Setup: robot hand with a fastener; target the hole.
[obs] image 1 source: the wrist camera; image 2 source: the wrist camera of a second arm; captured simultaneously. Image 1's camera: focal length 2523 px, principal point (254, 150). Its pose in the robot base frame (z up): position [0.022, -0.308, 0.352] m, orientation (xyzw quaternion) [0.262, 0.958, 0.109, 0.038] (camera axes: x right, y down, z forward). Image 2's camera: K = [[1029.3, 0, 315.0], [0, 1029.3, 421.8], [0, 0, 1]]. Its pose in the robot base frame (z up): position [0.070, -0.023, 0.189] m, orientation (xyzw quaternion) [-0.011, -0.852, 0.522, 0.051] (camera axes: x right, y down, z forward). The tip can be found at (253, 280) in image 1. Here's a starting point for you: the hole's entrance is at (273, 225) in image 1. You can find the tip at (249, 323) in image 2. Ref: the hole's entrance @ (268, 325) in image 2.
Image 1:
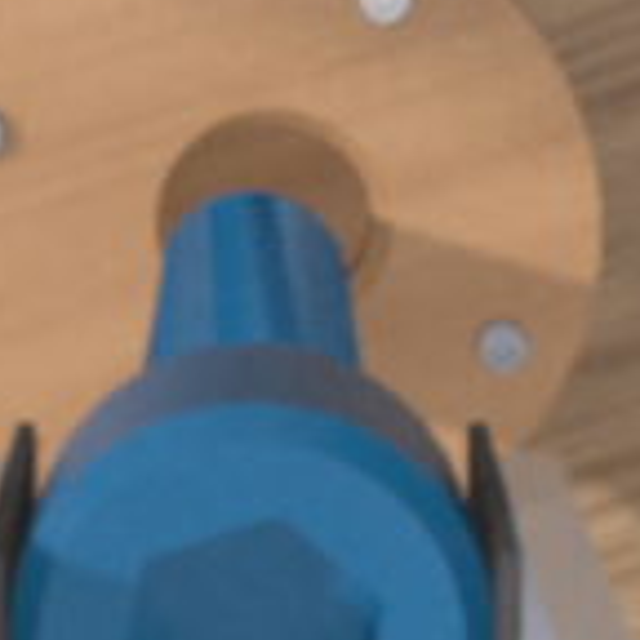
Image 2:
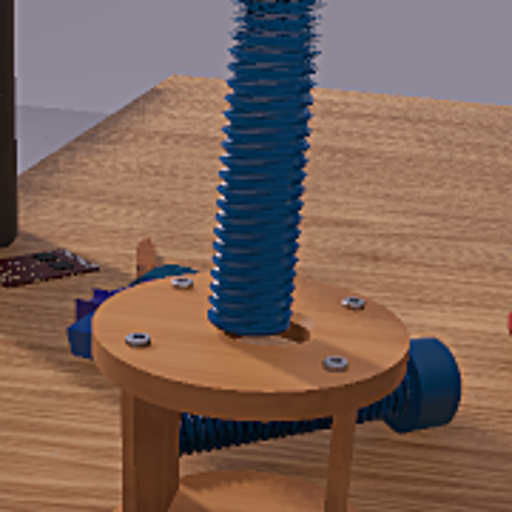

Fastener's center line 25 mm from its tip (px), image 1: (252, 338)
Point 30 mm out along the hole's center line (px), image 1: (271, 308)
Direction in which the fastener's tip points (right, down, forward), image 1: [0.00, -0.17, 0.99]
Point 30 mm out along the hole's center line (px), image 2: (275, 200)
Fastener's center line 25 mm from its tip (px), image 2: (258, 217)
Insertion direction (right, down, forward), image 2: [-0.08, 0.89, 0.45]
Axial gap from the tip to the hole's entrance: 2 mm
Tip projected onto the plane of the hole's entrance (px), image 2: (248, 330)
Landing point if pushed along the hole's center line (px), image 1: (253, 275)

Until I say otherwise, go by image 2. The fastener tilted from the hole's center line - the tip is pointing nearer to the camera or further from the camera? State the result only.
Nearer

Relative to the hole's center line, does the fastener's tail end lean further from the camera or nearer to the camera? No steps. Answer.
Further

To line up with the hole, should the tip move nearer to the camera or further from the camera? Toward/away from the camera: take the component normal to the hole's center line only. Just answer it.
Further

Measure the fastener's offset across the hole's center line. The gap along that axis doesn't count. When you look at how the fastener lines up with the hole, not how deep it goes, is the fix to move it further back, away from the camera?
Yes

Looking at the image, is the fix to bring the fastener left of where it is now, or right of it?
The fix is to bring it right.

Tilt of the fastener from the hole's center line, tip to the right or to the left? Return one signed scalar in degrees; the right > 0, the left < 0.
-2

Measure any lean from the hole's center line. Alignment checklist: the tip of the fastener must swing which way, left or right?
right
